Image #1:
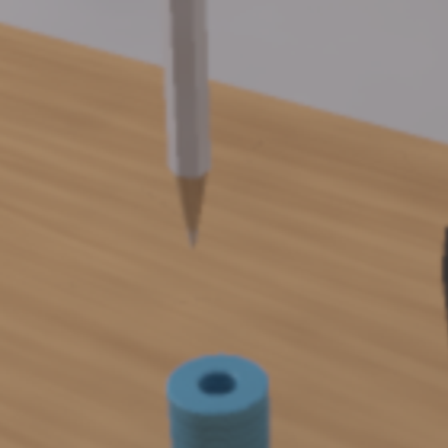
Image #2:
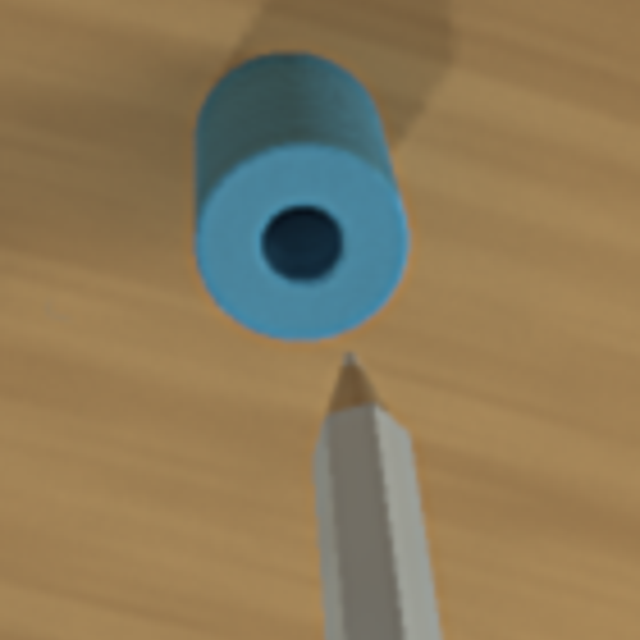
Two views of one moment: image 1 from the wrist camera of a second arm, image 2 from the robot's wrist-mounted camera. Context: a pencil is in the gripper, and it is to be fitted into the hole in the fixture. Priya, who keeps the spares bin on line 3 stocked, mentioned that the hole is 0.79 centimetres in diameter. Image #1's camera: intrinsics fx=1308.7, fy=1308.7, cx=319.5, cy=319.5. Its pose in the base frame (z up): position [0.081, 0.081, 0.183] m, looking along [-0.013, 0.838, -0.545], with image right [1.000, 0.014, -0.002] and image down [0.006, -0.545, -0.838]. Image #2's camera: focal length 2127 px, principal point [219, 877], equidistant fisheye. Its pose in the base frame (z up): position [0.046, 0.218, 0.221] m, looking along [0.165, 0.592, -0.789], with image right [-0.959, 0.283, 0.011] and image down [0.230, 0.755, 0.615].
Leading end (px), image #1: [193, 247]
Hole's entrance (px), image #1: [217, 382]
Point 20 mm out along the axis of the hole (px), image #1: [213, 295]
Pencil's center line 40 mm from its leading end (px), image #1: [184, 36]
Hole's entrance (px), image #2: [302, 245]
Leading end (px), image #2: [349, 355]
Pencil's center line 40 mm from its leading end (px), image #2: [380, 619]
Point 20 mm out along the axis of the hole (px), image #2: [312, 328]
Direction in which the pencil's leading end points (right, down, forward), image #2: [0.00, -0.63, 0.77]
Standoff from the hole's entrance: 31.4 mm
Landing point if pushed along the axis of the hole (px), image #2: [327, 221]
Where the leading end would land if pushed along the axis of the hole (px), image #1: [201, 387]
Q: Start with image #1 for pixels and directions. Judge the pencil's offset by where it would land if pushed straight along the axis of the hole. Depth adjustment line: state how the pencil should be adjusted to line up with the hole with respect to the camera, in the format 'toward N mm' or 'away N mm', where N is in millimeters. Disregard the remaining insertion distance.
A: away 1.3 mm
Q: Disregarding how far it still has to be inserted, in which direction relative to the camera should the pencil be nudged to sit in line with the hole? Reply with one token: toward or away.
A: away
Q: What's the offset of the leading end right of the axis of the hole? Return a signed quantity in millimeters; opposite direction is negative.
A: -3.1
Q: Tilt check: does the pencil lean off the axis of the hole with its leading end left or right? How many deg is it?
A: Left, 1°
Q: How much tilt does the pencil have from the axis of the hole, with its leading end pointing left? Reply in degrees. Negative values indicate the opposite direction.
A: 1
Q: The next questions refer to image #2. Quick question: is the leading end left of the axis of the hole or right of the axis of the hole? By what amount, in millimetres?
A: Right, 2.7 mm
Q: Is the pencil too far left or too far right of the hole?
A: right
